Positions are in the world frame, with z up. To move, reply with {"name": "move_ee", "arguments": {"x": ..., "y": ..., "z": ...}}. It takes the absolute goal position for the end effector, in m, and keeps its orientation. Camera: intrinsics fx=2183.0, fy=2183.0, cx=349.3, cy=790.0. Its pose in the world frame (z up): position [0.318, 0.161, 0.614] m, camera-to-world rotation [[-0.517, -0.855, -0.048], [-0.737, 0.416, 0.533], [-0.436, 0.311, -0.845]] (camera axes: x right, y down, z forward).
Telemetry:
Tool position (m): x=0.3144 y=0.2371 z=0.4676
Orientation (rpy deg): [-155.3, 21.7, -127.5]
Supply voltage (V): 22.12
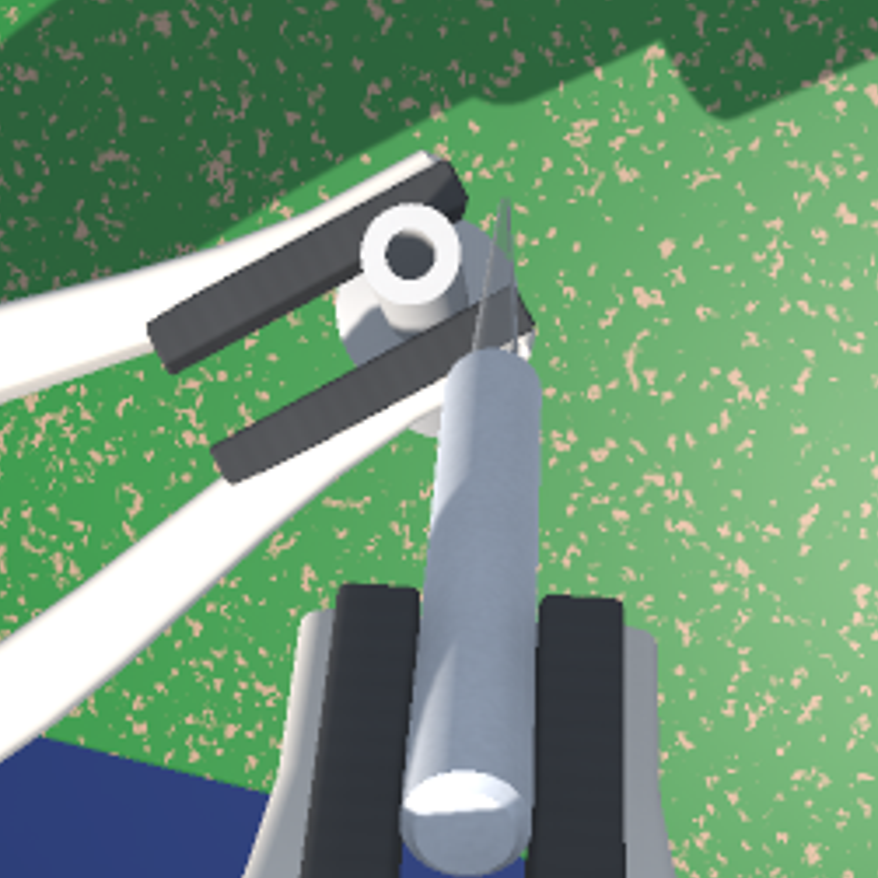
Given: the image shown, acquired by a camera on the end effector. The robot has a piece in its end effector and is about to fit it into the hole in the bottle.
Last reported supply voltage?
22.12 V

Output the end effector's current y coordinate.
0.2371 m

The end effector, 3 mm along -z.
{"name": "move_ee", "arguments": {"x": 0.3144, "y": 0.2371, "z": 0.4646}}

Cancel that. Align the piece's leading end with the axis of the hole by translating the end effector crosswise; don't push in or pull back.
{"name": "move_ee", "arguments": {"x": 0.3162, "y": 0.2472, "z": 0.4724}}
